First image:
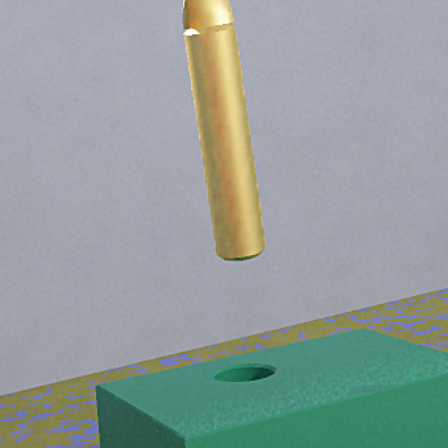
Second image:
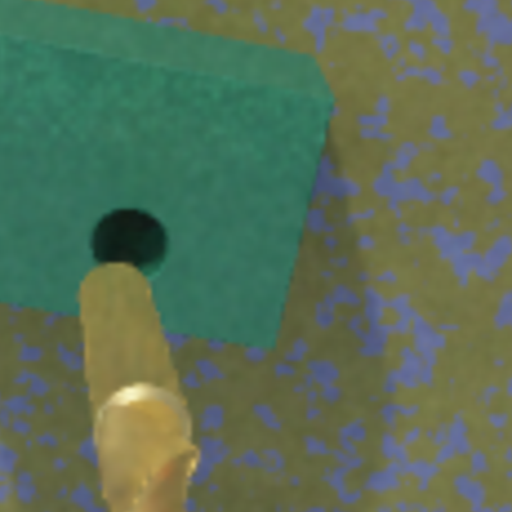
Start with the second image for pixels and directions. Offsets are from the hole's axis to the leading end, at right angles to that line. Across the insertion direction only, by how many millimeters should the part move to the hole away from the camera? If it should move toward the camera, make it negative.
+1.1 mm

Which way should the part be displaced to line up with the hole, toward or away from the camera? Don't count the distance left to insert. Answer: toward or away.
away

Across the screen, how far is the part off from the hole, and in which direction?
1.1 mm to the left

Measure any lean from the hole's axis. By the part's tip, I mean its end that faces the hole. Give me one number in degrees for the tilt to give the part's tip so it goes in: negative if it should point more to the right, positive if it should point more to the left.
-7°

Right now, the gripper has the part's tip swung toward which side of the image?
Left

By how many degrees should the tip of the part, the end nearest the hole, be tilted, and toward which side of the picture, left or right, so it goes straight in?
7° to the right

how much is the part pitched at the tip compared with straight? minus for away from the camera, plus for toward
-5°
